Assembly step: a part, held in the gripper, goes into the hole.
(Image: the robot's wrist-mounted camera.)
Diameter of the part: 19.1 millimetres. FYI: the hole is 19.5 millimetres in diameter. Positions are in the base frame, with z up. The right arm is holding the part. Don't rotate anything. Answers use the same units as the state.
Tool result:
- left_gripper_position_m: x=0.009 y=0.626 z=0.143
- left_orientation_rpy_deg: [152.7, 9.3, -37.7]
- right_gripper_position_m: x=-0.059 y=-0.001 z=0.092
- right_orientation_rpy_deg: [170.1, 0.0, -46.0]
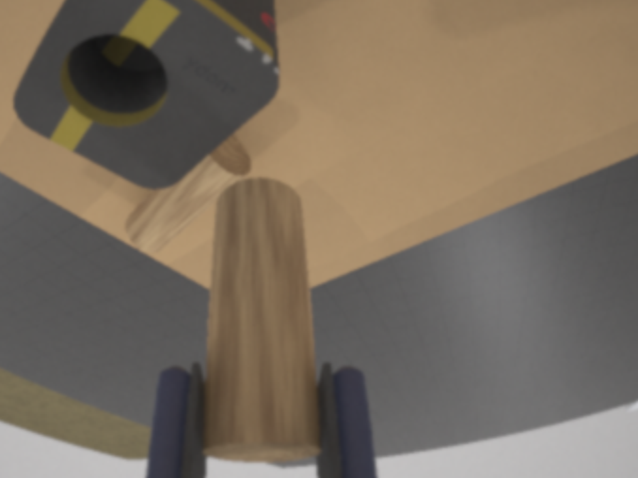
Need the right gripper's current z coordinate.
0.092 m

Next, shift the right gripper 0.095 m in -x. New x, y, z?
x=-0.154 y=-0.001 z=0.092
